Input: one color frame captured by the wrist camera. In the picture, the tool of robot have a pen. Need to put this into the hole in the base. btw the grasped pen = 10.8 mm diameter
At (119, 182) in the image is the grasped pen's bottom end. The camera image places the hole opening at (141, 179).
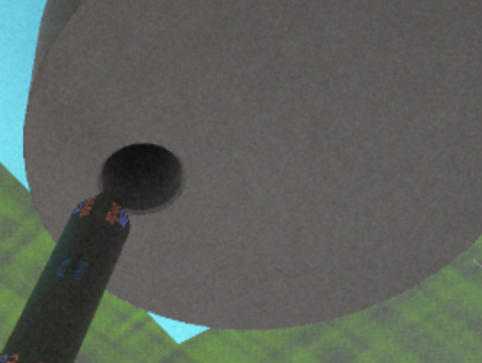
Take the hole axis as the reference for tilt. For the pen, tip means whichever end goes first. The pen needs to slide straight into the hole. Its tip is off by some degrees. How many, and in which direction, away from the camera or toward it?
2.0 degrees, away from the camera.
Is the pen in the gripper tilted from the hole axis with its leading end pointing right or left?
right
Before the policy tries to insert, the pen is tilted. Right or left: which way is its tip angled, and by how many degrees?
Right, 13.2 degrees
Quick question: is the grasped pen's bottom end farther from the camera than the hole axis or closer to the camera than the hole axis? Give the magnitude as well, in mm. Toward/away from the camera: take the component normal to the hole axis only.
2.0 mm closer
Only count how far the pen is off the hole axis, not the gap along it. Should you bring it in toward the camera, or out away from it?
Out away from it
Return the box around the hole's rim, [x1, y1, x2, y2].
[100, 144, 182, 212]
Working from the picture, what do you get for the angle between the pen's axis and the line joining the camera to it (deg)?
34.6
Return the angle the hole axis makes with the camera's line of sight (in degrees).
33.9
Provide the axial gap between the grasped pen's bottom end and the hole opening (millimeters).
3.8
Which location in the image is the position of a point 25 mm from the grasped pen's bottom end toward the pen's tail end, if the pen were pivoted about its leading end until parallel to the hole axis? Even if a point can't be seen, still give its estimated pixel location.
(117, 265)
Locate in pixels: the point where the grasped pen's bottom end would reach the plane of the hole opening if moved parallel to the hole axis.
(119, 171)
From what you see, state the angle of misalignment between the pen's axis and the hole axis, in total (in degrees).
13.3
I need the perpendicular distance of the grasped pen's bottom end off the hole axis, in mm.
4.5
